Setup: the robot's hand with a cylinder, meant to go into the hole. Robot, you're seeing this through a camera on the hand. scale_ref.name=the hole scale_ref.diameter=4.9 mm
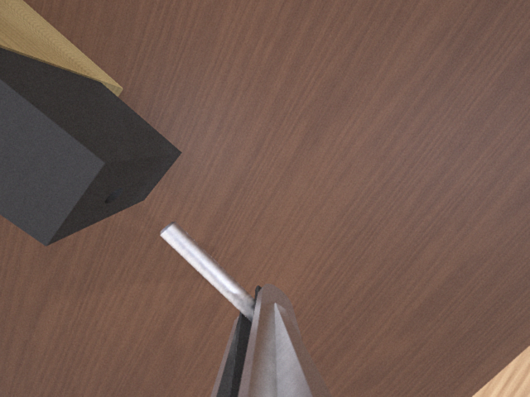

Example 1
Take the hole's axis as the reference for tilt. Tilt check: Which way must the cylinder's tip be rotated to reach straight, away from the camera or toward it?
The tip must be rotated 4° away from the camera.

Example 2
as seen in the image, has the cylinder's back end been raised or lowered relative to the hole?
it's been lowered.

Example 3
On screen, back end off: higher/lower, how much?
Lower, 5°

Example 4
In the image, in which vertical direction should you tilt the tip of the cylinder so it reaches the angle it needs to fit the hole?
Down

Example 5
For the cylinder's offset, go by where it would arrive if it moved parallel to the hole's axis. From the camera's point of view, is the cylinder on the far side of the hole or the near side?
The near side

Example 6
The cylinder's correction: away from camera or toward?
Away from the camera.

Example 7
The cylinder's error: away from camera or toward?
Toward the camera.

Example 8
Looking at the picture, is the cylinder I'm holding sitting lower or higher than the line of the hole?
higher

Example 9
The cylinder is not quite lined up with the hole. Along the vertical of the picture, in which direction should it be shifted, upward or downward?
Downward
